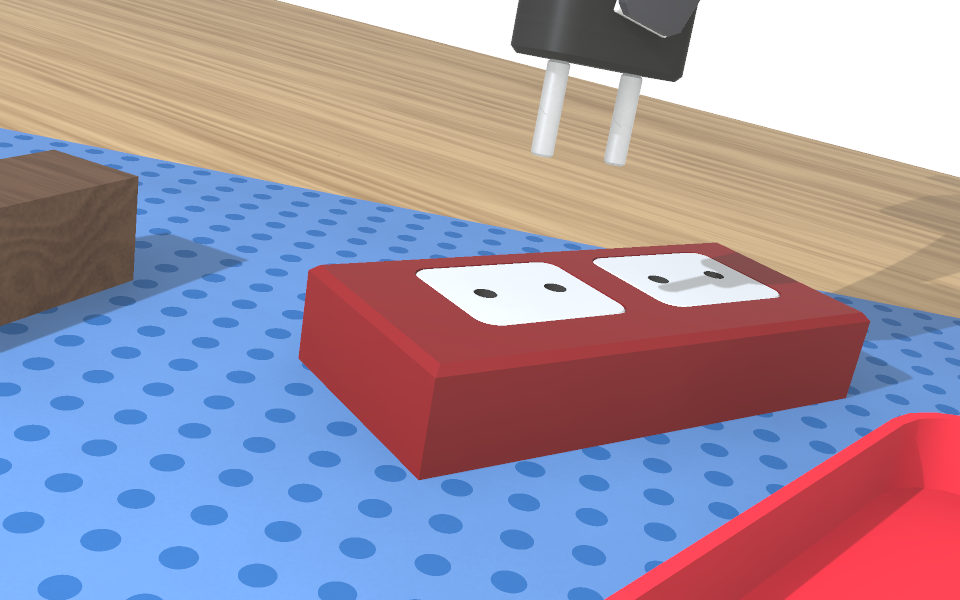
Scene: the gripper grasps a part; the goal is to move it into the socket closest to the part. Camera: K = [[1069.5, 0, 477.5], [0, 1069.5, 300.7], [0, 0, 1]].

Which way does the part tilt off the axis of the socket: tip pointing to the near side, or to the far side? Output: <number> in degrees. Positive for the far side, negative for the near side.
-8

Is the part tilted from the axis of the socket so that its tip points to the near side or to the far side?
near side

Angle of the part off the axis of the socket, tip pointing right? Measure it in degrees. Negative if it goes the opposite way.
0

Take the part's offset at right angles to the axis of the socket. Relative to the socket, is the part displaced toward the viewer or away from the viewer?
Toward the viewer

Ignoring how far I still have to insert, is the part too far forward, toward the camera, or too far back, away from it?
It's too far forward.
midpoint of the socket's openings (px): [521, 290]
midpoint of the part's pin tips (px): [578, 160]
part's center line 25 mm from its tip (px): [603, 32]
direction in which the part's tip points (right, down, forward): [-0.18, 0.96, 0.22]
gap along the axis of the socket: 32.9 mm
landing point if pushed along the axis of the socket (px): [547, 313]
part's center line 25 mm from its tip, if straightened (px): [604, 33]
